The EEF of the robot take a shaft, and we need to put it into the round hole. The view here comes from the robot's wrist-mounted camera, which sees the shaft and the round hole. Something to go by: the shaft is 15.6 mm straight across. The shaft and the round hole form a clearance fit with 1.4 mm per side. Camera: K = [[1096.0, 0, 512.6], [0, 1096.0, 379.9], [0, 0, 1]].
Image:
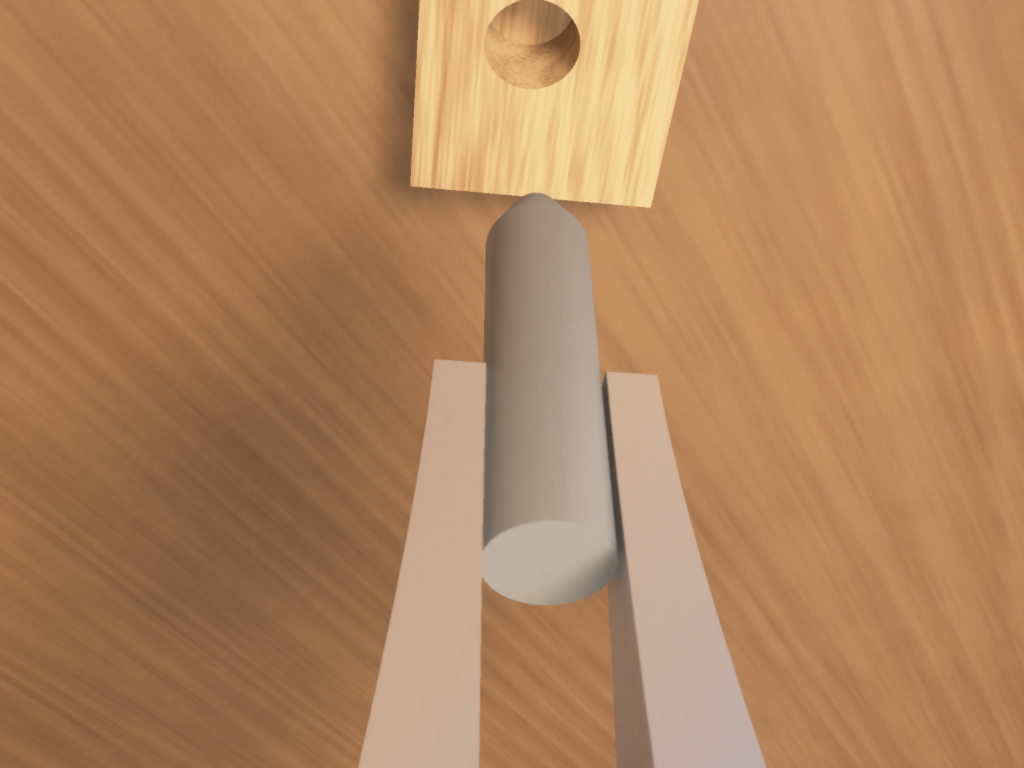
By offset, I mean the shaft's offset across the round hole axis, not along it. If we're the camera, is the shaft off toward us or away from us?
away from us
